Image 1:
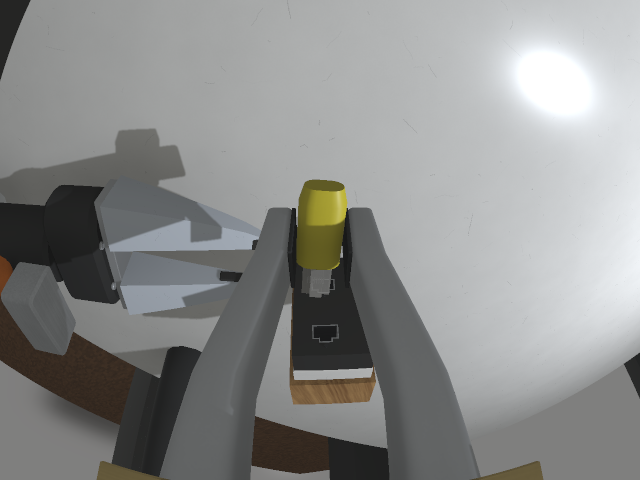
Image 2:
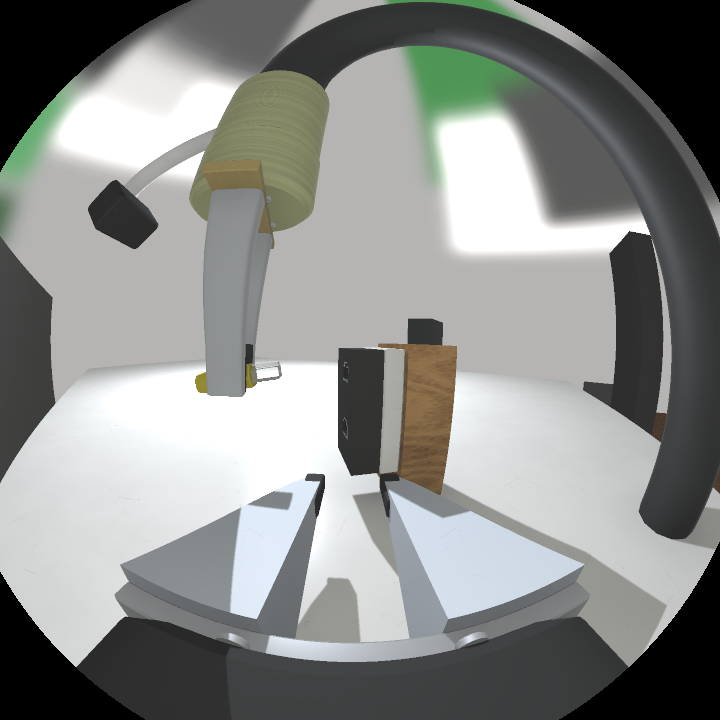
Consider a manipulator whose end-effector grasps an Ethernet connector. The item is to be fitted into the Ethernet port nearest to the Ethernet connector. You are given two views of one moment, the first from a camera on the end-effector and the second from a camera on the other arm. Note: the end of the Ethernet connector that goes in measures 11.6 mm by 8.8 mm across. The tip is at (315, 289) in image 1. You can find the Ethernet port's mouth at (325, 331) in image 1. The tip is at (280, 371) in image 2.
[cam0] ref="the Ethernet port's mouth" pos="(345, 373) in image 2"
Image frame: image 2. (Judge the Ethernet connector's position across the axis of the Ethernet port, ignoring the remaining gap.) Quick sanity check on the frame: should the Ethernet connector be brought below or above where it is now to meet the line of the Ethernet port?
Below
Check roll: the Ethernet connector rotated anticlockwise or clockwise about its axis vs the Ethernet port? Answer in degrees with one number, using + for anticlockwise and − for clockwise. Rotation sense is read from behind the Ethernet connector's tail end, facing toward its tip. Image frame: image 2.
-2
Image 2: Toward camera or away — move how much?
5 mm away from the camera.
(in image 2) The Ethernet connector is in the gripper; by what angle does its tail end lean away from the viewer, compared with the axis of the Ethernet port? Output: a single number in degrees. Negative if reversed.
6
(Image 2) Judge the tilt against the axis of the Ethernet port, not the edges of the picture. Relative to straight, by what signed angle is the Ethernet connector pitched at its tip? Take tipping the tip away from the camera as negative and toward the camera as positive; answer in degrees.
+6°
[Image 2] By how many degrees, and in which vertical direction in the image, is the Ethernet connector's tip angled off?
7° up
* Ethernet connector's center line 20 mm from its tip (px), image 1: (318, 250)
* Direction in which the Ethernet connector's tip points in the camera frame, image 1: [-0.08, 0.84, 0.53]
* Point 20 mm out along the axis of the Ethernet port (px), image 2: (310, 373)
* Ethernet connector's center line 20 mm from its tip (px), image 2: (245, 376)
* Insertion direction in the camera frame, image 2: [0.97, -0.01, 0.23]
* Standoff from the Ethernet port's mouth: 37 mm
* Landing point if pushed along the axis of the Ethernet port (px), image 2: (347, 370)
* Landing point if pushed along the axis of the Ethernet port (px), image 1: (316, 335)
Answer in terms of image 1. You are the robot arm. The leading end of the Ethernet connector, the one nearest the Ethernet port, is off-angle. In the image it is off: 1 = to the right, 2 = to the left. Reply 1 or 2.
2
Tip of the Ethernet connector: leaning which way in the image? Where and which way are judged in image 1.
Left
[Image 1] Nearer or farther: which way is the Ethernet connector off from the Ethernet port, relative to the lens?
Nearer
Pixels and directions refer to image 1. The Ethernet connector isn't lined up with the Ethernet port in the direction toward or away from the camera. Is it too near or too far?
Too near
